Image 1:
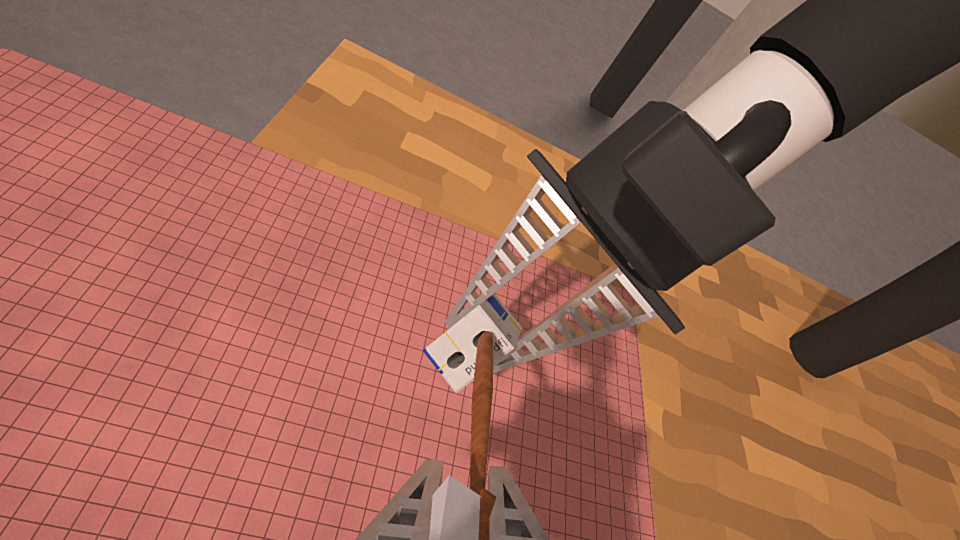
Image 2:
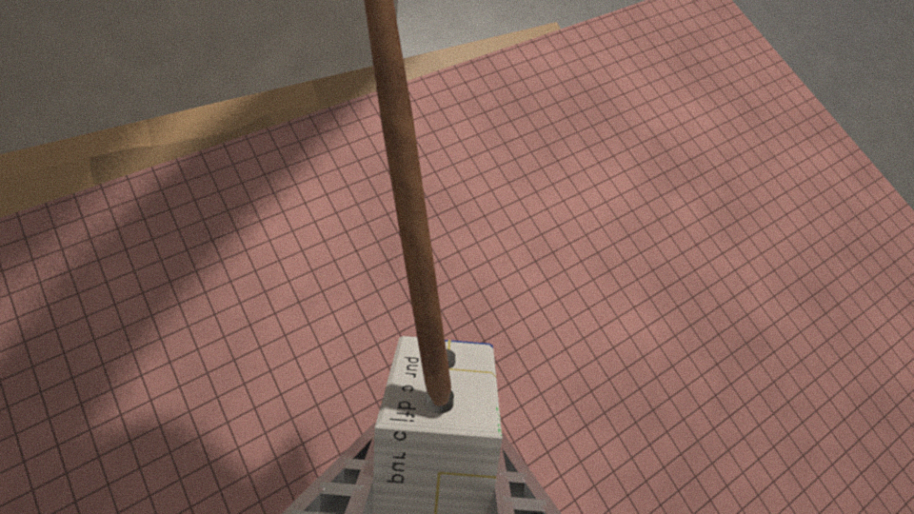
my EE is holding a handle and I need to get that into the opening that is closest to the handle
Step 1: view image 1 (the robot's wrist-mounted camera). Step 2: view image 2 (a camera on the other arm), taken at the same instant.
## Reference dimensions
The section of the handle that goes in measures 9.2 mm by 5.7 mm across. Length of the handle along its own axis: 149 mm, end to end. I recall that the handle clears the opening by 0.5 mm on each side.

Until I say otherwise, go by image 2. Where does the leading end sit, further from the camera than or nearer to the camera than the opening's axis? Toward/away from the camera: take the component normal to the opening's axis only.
Nearer
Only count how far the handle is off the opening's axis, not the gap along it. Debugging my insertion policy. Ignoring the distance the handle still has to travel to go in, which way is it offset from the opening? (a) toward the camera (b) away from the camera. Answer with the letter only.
a
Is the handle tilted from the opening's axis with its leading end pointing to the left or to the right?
Right
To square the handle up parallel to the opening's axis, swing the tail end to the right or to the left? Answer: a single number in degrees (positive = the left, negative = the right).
-11
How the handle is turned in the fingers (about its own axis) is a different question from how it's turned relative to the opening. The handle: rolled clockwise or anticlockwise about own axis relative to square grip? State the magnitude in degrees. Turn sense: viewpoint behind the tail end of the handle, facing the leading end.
Clockwise, 31°
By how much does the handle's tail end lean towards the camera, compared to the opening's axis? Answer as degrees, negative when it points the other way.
0
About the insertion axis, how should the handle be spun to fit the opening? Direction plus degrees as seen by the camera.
CW 13°
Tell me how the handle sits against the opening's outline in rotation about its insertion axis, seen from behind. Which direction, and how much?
Counterclockwise, 13 degrees
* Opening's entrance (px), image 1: (481, 339)
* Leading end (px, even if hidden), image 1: (485, 336)
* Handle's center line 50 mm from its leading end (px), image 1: (483, 379)
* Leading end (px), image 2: (439, 398)
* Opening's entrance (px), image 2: (439, 399)
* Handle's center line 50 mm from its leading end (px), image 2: (406, 182)
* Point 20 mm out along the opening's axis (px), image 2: (445, 324)
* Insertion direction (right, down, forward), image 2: [-0.08, 0.93, 0.35]
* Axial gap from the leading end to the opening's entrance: 2.6 mm
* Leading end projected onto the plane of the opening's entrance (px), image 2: (439, 407)
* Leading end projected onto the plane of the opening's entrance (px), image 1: (486, 335)
